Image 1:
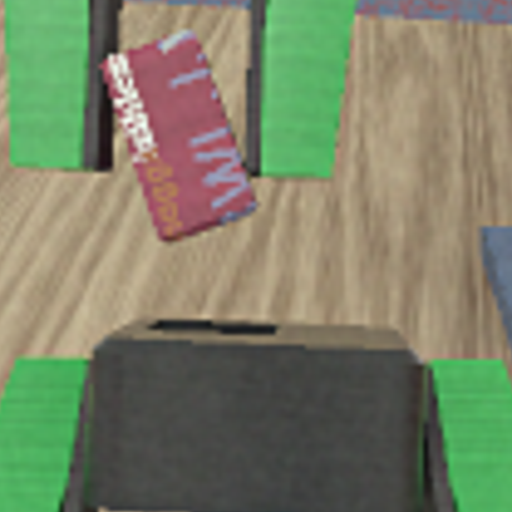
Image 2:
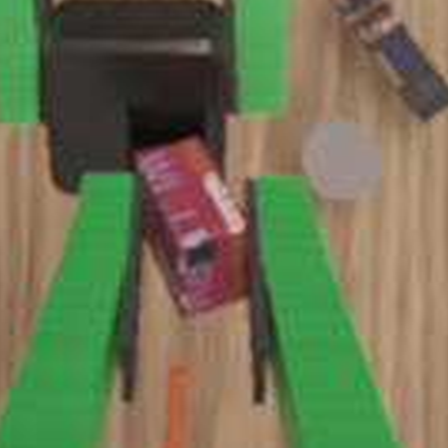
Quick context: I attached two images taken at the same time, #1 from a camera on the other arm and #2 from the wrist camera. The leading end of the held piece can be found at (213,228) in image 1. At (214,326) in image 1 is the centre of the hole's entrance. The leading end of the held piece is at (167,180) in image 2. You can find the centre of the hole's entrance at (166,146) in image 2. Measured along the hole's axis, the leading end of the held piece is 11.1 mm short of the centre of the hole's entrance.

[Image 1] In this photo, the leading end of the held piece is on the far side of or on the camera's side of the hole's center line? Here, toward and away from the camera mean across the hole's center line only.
Camera's side
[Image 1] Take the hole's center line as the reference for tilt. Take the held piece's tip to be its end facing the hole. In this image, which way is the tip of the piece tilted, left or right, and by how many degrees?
Right, 22 degrees
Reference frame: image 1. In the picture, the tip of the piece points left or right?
right
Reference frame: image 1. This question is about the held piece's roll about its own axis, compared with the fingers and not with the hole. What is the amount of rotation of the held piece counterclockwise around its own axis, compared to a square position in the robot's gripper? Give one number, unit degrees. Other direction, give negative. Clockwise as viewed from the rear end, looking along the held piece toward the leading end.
1
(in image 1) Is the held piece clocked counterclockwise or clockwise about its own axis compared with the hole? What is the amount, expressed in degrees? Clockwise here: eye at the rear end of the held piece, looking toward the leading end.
1° counterclockwise
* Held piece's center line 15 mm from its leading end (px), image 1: (171,105)
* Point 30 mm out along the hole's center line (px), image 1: (225,67)
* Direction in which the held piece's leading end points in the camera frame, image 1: [0.34, 0.92, -0.22]
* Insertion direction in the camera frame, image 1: [-0.04, 0.97, -0.24]
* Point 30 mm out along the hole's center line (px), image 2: (161,278)
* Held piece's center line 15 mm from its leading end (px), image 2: (199,242)
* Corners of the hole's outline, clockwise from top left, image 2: (126,103), (205,104), (204,186), (129,186)
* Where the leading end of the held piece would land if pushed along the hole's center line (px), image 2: (169,137)
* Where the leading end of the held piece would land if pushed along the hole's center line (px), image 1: (209,328)
